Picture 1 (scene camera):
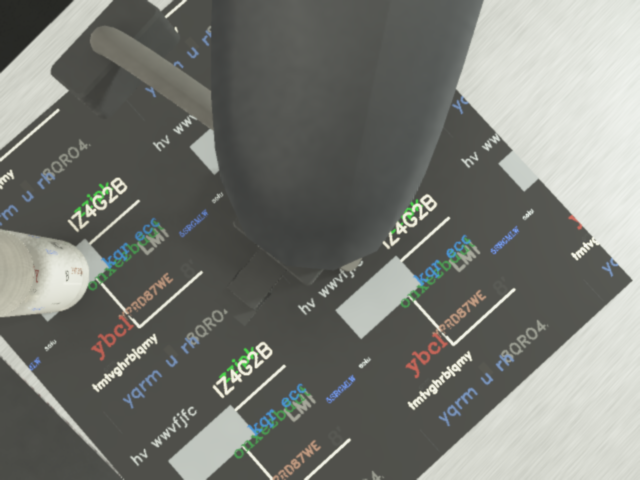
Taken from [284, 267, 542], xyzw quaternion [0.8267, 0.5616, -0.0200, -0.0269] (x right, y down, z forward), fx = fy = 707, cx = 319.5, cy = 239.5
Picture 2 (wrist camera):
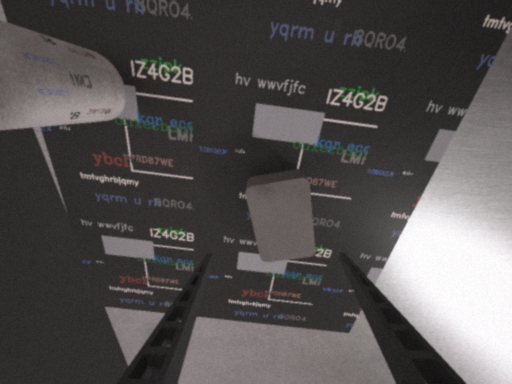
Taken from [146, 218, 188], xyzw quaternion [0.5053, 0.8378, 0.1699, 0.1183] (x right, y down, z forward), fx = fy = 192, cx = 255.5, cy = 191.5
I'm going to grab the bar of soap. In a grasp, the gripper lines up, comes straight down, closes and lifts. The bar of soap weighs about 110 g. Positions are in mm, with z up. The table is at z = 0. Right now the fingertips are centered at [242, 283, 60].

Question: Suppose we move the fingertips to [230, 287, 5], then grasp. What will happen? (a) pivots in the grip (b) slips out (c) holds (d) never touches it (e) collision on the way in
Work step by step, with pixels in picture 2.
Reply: Open fingertips: [231, 214] and [330, 213]
Their height above the table: 5 mm
Way in: clear.
The fingers overlap it by 21 mm from their tips.
Width at the pads: 60 mm
Once gripped, the pads press on it about 10° from head-on.
Weight: about 110 g
Center of mass: [281, 217], 2 mm horizontally from the middle of where it's gripped
The pads can hold that.
Answer: c

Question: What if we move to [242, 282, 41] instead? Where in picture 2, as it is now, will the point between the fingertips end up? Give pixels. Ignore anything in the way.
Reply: [273, 240]

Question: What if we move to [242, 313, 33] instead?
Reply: [300, 247]

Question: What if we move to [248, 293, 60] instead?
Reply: [282, 264]

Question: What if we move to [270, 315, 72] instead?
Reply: [292, 301]

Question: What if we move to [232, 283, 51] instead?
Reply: [280, 240]

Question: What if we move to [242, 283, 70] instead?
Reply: [276, 264]

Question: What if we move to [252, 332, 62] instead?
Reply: [317, 285]

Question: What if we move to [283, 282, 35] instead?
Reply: [253, 264]
